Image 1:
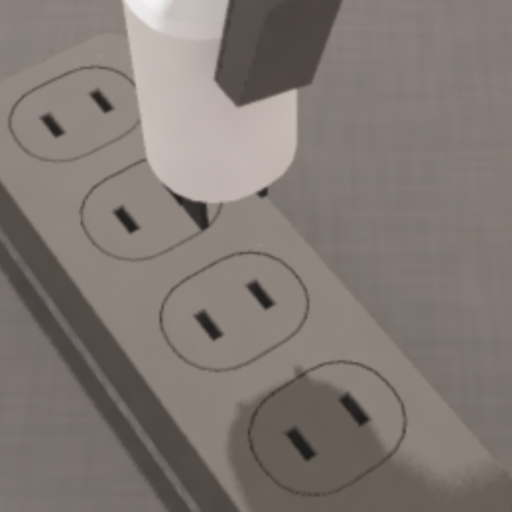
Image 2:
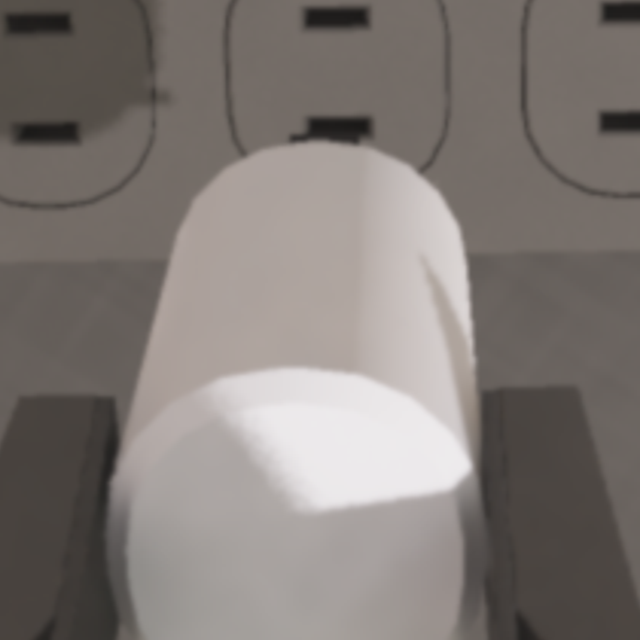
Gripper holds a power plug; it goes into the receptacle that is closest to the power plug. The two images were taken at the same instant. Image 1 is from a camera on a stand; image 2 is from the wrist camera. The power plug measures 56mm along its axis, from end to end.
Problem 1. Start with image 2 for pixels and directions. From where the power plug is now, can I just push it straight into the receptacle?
Yes. It's lined up and straight, so guide it straight in.
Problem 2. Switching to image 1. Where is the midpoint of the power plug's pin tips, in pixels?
(225, 203)
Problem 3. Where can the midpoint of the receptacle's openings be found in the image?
(234, 309)
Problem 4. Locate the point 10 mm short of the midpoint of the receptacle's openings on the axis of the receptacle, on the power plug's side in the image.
(232, 282)
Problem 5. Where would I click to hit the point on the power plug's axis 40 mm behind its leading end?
(213, 48)
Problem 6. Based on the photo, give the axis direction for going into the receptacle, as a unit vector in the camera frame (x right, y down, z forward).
[-0.02, 0.59, 0.81]
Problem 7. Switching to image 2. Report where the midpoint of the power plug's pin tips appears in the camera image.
(327, 204)
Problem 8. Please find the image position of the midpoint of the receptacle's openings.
(337, 73)
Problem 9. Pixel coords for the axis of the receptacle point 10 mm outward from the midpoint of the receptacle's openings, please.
(334, 105)
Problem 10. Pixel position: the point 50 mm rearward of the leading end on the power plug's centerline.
(300, 506)
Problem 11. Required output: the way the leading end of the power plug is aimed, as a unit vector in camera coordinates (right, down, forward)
[0.00, -0.25, 0.97]
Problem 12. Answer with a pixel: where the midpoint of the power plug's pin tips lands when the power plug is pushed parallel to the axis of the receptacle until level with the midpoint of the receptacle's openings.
(339, 73)
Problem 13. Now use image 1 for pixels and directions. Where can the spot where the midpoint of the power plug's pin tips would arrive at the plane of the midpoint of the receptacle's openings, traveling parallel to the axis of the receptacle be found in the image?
(234, 309)
